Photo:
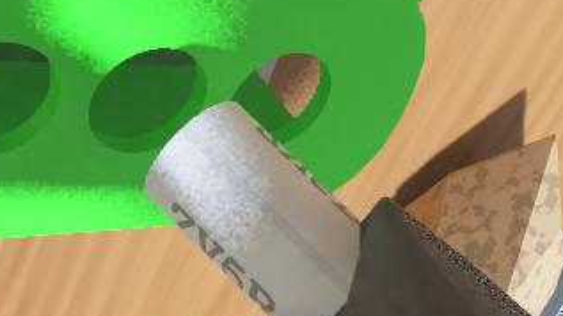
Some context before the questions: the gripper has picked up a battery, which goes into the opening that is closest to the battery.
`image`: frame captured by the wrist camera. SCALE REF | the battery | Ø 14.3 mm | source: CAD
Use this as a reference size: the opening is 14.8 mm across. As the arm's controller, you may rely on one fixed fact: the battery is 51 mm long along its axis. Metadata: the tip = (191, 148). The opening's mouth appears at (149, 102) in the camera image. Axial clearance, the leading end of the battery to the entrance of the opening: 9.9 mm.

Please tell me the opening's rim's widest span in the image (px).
128 px

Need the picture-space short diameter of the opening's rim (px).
92 px

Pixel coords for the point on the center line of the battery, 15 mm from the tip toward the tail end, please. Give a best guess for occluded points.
(285, 240)

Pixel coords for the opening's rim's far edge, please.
(174, 138)

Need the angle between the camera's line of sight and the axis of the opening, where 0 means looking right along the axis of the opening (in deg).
45 degrees

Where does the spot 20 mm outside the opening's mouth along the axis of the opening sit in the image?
(227, 213)

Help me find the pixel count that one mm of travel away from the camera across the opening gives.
6.3

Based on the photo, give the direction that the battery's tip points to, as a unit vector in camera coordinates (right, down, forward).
[-0.71, -0.69, 0.16]

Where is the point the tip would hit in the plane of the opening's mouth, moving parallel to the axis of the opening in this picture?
(153, 95)

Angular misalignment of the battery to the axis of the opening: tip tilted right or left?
Left

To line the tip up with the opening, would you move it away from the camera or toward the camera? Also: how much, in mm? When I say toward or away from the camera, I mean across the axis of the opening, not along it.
Away, 0.5 mm

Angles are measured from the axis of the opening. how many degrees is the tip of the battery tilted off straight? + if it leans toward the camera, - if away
+22°

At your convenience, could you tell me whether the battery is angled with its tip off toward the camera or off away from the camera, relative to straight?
Toward
